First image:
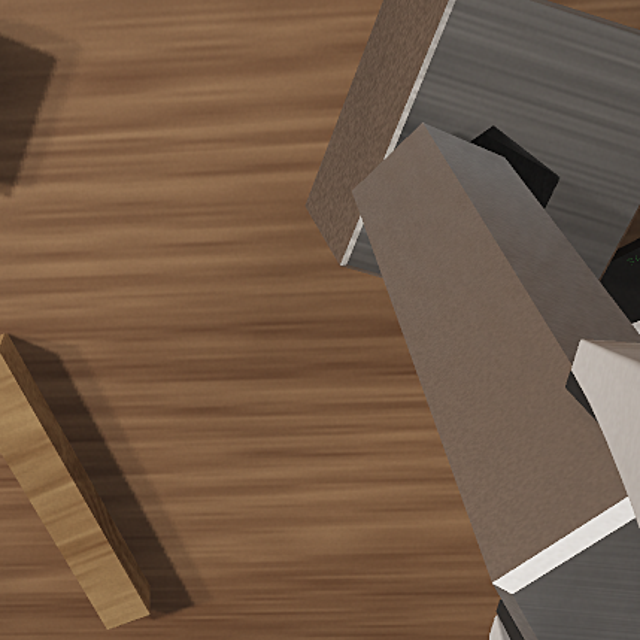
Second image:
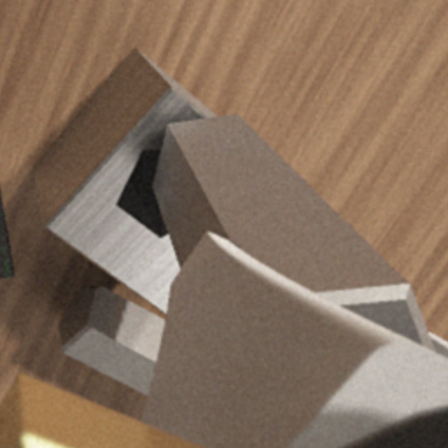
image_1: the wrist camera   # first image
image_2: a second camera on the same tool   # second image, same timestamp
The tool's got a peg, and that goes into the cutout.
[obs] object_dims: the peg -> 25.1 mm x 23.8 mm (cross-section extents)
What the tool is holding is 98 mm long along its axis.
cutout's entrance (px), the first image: [482, 203]
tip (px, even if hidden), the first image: [427, 194]
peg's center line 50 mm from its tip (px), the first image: [503, 339]
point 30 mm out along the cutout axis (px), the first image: [545, 252]
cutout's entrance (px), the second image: [168, 191]
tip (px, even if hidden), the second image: [204, 161]
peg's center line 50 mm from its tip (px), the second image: [249, 234]
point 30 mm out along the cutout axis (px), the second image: [200, 244]
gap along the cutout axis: 4.1 mm
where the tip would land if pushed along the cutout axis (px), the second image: [199, 155]
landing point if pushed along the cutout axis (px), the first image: [421, 188]
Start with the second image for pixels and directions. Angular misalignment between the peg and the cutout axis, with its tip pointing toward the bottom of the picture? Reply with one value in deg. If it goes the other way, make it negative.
+5
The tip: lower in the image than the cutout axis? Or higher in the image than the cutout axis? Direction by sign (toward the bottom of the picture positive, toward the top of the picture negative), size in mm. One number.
-9.5
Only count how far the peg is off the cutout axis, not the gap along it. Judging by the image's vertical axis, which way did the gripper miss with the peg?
Up
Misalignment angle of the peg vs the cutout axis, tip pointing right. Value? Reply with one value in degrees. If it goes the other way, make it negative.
+7
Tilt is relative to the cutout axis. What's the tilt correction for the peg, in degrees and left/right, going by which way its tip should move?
7° left
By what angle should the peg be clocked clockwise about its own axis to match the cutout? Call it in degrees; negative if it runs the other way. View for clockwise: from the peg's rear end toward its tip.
+12
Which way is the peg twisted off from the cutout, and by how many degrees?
Counterclockwise, 12°
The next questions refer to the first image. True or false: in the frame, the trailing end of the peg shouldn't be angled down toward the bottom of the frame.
True
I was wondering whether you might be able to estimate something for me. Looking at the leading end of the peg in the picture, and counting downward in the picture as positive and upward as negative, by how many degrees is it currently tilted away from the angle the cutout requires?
-8°
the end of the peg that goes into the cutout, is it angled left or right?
right
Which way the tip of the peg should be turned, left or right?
It should be turned to the left.
